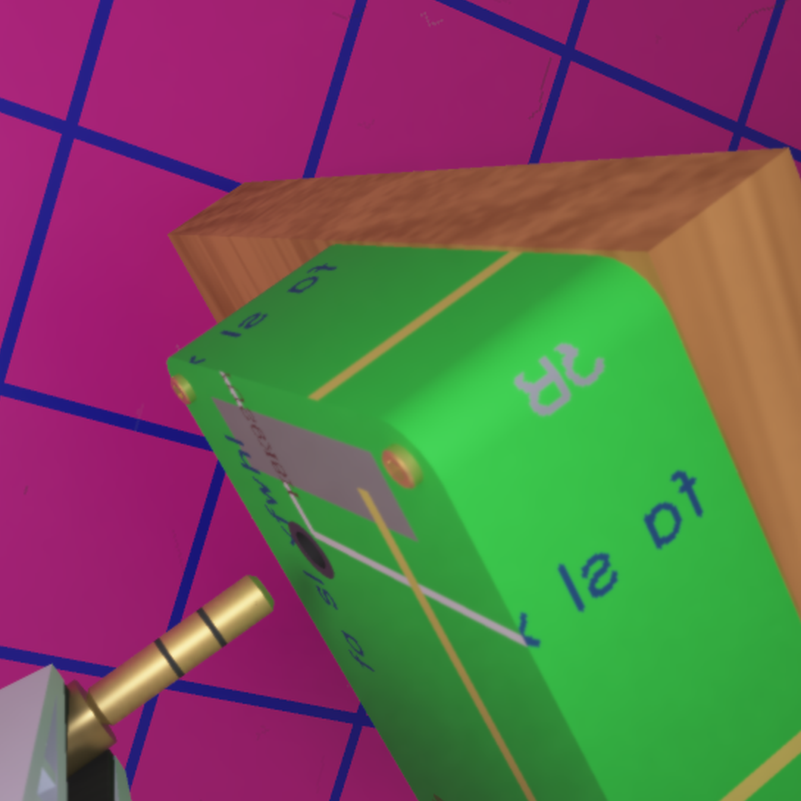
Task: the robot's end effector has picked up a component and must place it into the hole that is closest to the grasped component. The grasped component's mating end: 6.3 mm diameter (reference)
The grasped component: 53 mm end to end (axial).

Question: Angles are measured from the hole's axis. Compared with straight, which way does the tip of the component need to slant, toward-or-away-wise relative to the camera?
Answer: Away from the camera
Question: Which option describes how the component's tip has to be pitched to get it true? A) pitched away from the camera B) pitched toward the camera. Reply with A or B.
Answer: A
